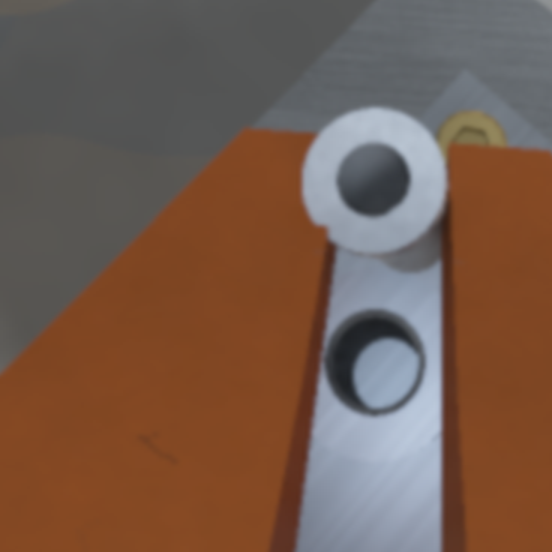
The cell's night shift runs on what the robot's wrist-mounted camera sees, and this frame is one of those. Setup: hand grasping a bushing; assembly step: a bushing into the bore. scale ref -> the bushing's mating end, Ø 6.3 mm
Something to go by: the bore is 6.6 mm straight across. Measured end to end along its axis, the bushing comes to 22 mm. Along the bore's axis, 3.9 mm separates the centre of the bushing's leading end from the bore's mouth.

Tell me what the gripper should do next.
Swing the bushing's tail end 4.1° to the right, pivoting on its tip. Shift the bushing 2.9 mm to the left and 9.1 mm toward the bottom of the picture. Then guide it straight in.
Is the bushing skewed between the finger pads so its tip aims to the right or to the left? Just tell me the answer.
Right
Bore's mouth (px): [374, 361]
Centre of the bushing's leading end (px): [410, 231]
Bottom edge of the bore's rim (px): [374, 408]
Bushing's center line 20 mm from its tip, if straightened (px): [401, 177]
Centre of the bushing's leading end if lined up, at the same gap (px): [371, 358]
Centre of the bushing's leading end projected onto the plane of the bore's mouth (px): [411, 239]
